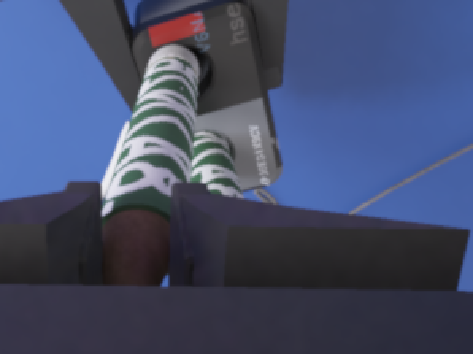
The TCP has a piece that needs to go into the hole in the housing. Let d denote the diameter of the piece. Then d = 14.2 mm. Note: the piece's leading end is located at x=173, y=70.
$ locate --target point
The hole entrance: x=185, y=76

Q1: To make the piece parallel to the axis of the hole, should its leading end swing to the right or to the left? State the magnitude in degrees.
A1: 5.8° left

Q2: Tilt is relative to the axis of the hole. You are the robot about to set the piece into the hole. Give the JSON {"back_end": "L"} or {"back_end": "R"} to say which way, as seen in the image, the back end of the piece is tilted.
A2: {"back_end": "L"}

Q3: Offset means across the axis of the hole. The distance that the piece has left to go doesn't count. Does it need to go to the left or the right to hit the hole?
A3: right

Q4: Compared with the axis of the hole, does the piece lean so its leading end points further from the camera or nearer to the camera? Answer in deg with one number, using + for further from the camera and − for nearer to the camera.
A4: 1.3

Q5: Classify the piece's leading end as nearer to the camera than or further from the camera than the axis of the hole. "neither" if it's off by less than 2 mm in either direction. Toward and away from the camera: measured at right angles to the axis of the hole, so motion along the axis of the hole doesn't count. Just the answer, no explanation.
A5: Nearer

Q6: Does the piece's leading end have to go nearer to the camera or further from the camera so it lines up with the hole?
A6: Further

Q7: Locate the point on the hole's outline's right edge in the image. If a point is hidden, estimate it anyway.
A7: x=212, y=70

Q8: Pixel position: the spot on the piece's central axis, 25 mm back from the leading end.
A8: x=167, y=100

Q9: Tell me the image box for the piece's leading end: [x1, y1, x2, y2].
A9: [151, 48, 195, 91]

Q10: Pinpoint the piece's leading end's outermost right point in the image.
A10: x=195, y=66

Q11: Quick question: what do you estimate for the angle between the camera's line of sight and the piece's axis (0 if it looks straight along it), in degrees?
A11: 16.7

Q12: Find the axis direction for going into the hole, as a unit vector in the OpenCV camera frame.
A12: [0.03, -0.53, 0.85]

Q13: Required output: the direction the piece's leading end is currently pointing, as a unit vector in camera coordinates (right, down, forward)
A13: [0.13, -0.53, 0.84]

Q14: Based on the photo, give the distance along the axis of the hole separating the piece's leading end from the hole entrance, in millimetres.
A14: 3

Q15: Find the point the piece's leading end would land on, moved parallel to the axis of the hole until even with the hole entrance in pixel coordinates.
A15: x=172, y=67
